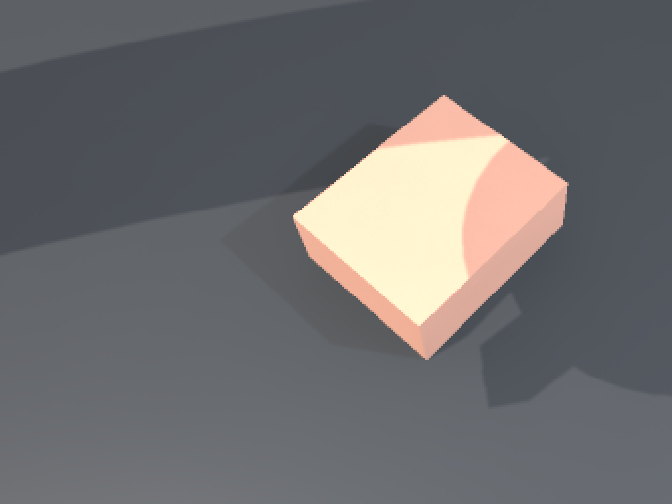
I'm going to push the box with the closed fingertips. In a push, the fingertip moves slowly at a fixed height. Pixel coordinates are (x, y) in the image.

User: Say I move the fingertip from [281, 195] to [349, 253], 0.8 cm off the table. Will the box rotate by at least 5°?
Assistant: Yes.
